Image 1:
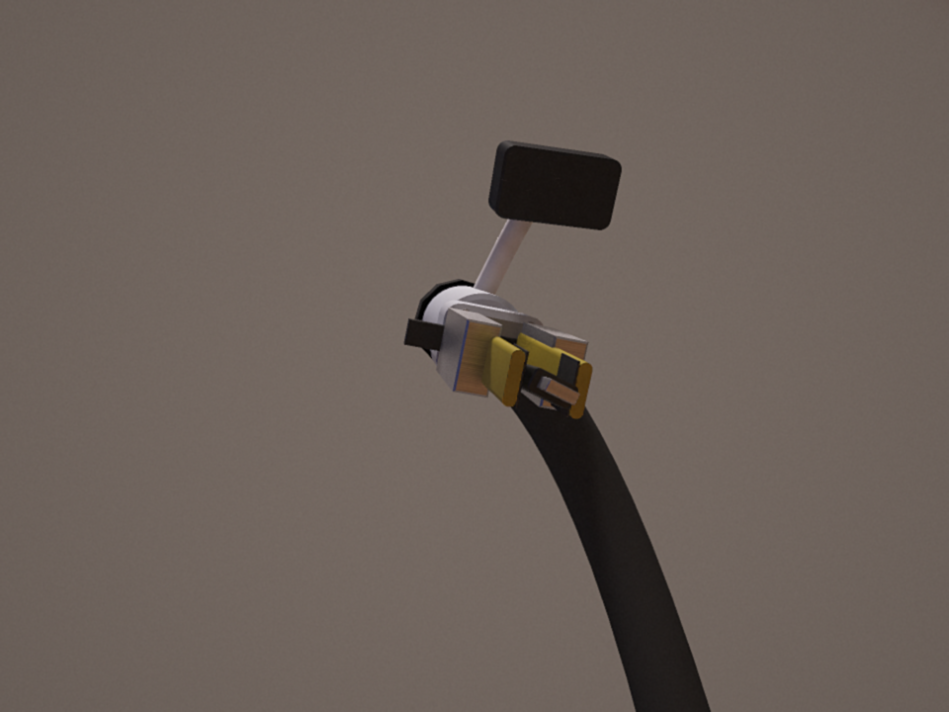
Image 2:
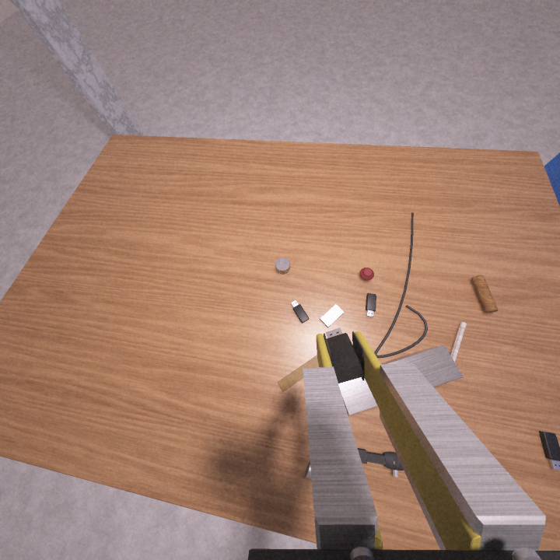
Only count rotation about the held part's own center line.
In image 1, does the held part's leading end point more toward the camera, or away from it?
Toward
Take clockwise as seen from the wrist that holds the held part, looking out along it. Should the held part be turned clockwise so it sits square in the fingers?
Yes
